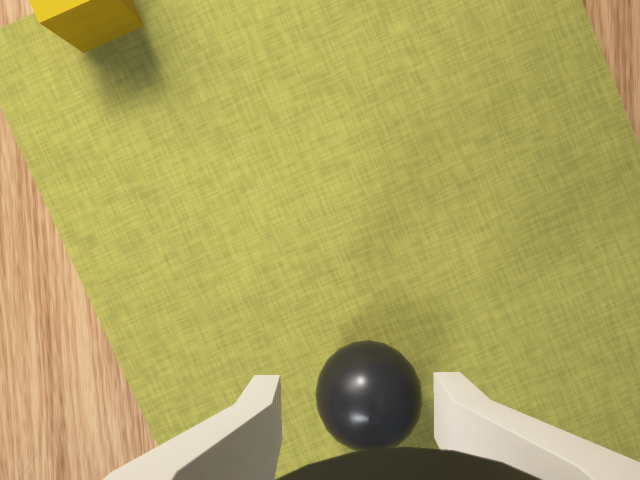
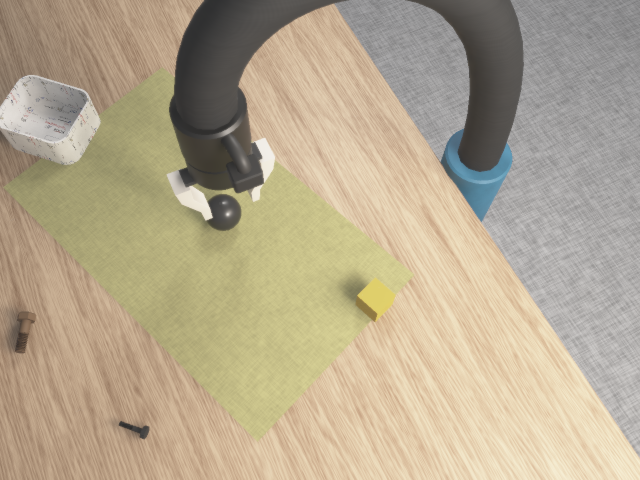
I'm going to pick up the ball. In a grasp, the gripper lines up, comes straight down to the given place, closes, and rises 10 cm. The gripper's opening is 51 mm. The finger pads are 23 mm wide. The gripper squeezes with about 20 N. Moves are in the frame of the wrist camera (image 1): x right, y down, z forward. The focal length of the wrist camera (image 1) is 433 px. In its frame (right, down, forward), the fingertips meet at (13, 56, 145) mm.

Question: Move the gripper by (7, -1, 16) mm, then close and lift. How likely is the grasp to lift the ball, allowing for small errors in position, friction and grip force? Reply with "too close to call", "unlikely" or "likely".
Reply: unlikely

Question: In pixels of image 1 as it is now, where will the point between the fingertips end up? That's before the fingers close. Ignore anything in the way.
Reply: (373, 387)

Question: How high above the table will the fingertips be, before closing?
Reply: 55 mm

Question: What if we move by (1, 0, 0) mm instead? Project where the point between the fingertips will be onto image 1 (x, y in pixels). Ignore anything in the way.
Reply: (361, 406)

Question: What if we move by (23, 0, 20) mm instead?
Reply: (412, 386)

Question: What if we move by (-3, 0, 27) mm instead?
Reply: (344, 380)

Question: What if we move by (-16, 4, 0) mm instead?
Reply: (311, 418)

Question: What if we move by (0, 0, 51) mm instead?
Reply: (347, 363)

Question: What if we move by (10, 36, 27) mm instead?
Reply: (377, 470)
